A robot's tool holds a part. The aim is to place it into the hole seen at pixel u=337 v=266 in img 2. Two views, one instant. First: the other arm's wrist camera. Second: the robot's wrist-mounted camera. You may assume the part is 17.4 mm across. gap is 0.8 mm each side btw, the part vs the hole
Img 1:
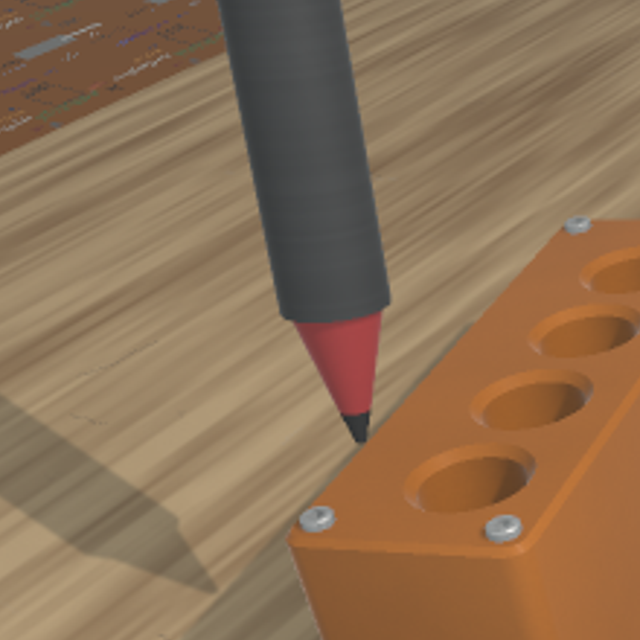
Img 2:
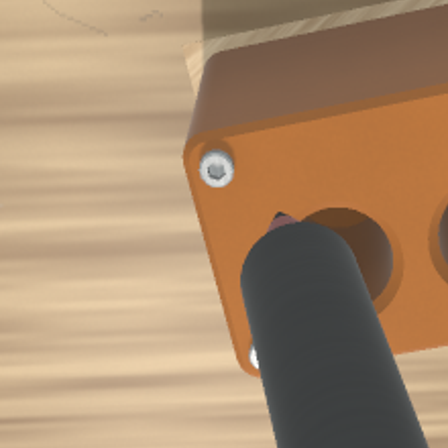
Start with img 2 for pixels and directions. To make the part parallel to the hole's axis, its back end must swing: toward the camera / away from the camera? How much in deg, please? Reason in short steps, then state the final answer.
If it were straight, the part would be seen about 23° from end-on
It's seen about 23° from end-on
Its back end leans 23 - 23 = 0°
Answer: 0°
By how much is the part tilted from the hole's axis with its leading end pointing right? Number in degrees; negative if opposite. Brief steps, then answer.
Leading end at (280, 217)
50 mm back along its center line: (326, 368)
If it were straight, that would be at (265, 373)
The difference has a component of 60.8 px right
At about 7.62 px/mm, that's 60.8 / 7.62 = 8.0 mm
Its back end leans asin(8.0 / 50) = 9° that way, so its leading end points left
Answer: -9
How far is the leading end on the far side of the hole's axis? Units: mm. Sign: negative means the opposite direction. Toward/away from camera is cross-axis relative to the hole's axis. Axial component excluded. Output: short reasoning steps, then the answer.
Img 2: leading end at (280, 217), hole at (337, 266)
Img 1: leading end at (361, 442), hole at (469, 476)
Let g be the gap along the axis, d the offset away from img 2's camera, and s the offset to the right in img 2
s ≈ -9.9 mm
In img 2 it looks -7.3 mm out along the axis: 0.42 g + 0.91 d + 0.05 s = -7.3
In img 1 it looks 9.8 mm out along the axis: 0.88 g - 0.35 d + 0.33 s = 9.8
Solving: g = 10.0 mm, d = -12.1 mm
Answer: -12.1
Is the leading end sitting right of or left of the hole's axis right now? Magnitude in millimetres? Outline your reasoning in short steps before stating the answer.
Leading end at (280, 217), hole at (337, 266)
Gap along the axis ≈ 10.0 mm
Pushed straight in, it lands at (282, 192)
Its miss has a component of 58.9 px left
Scale that way ≈ 5.96 px/mm
Offset = 58.9 / 5.96 = 9.9 mm
Answer: 9.9 mm left
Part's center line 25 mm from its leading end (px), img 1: (333, 294)
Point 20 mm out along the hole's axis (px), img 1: (440, 371)
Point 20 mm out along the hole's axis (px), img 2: (337, 320)
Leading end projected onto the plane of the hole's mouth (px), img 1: (377, 493)
